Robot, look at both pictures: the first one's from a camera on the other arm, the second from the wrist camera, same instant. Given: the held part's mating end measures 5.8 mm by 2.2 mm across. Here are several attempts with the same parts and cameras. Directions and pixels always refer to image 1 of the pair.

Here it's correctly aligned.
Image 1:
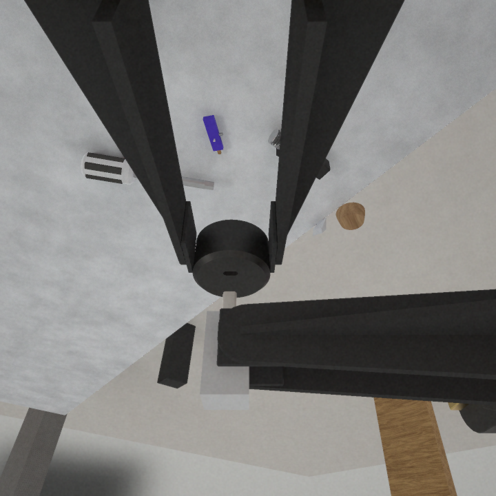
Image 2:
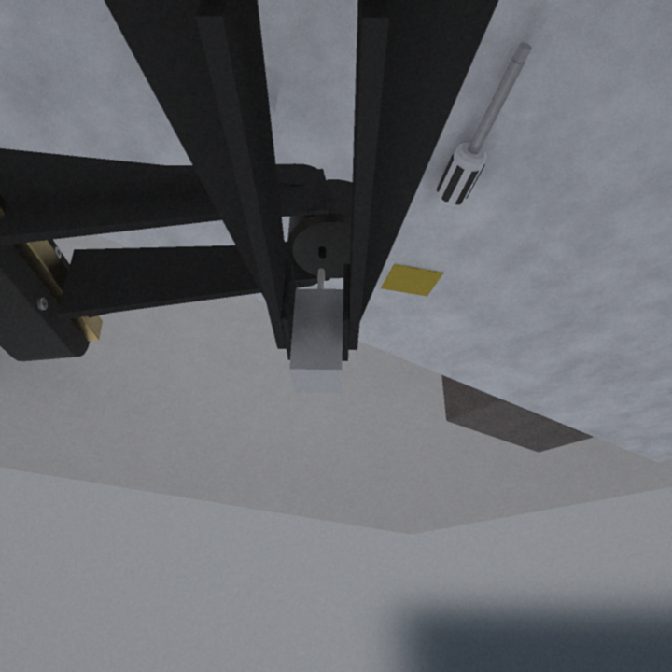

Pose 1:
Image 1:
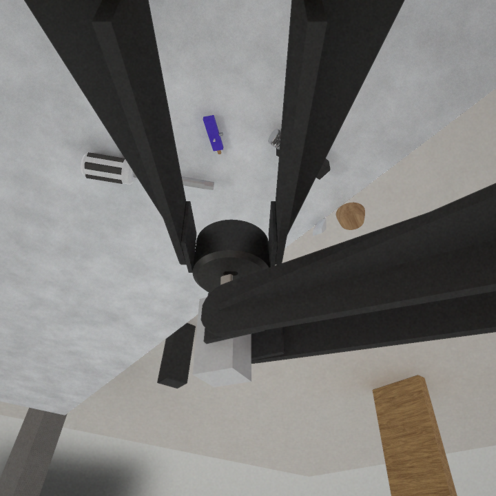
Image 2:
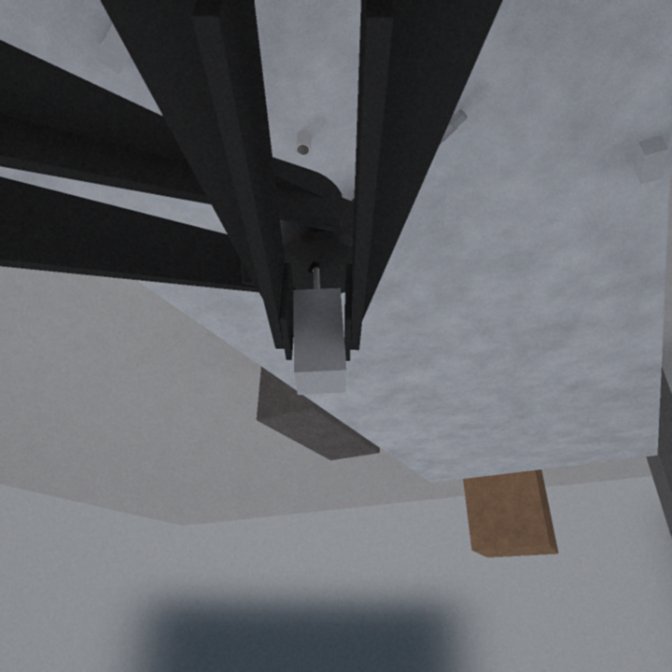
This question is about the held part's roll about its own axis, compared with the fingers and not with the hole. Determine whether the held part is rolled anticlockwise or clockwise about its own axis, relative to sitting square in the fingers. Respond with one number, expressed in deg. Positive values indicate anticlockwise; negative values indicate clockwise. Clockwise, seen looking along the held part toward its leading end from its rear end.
0
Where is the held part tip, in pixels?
[226, 276]

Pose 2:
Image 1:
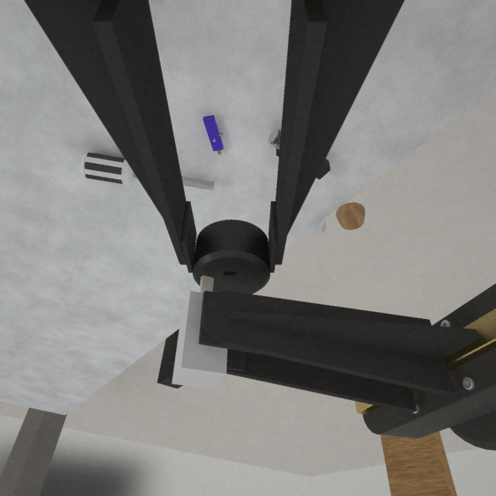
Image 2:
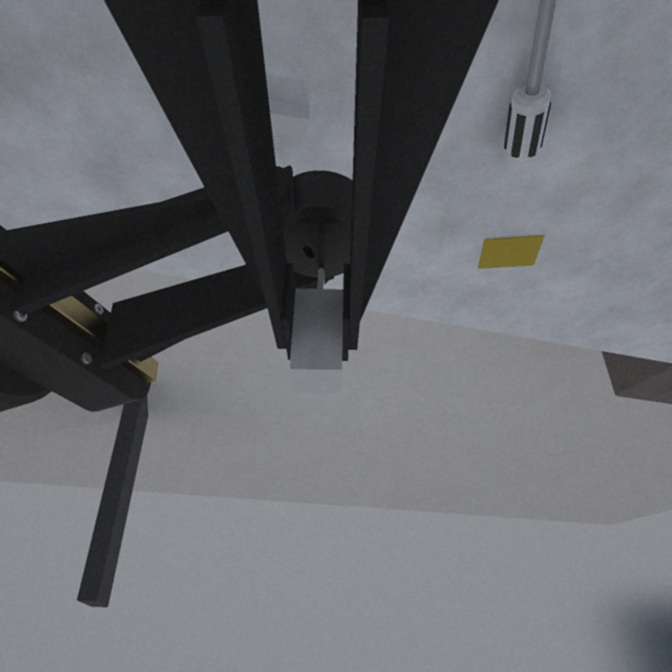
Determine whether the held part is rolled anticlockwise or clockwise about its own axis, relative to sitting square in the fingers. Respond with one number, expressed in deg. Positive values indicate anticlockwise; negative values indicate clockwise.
0
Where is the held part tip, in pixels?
[207, 277]
